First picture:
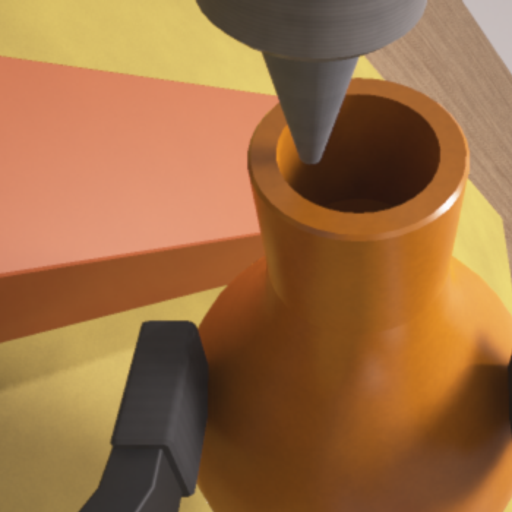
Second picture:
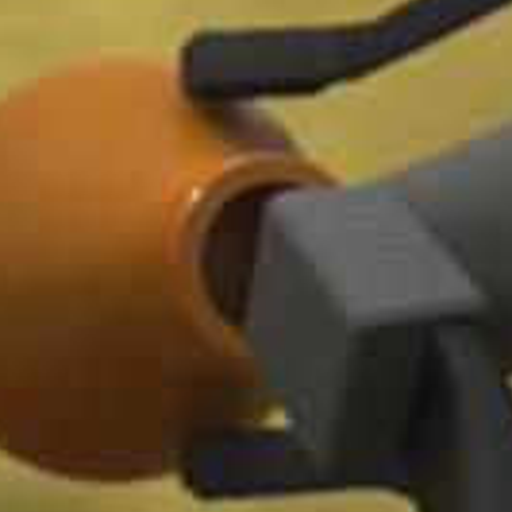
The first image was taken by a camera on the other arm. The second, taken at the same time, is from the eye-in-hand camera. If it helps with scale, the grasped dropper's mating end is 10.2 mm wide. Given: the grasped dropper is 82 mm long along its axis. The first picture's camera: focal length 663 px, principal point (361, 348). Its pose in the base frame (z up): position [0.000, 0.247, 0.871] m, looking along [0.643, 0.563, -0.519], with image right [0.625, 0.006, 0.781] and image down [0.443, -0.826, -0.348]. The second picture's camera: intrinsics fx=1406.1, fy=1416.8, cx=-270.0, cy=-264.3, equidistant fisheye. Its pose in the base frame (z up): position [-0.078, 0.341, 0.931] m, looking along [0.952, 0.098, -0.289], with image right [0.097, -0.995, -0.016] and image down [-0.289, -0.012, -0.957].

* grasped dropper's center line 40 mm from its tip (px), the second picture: (463, 264)
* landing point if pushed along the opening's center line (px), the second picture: (283, 304)
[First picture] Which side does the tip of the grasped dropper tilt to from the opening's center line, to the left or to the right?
left
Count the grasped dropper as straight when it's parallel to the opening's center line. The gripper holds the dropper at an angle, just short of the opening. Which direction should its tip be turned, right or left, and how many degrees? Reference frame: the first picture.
Right, 4 degrees
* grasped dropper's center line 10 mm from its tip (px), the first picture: (310, 64)
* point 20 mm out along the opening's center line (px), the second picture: (356, 251)
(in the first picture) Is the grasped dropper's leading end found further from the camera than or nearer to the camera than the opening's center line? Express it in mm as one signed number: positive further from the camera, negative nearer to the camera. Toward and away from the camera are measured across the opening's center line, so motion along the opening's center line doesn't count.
-0.9
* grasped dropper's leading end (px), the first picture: (310, 156)
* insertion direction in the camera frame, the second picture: [0.00, 0.38, 0.93]
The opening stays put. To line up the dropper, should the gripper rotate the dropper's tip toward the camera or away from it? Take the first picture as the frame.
Rotate the tip 2° away from the camera.
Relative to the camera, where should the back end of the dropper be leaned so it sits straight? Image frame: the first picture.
Toward the camera
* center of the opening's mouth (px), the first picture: (358, 150)
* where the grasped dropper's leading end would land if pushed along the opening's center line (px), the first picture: (310, 158)
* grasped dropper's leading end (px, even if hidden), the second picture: (284, 304)
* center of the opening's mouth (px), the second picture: (273, 259)
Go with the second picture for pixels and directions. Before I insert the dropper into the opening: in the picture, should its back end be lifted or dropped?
Dropped
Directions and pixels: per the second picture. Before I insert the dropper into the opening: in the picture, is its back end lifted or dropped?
Lifted
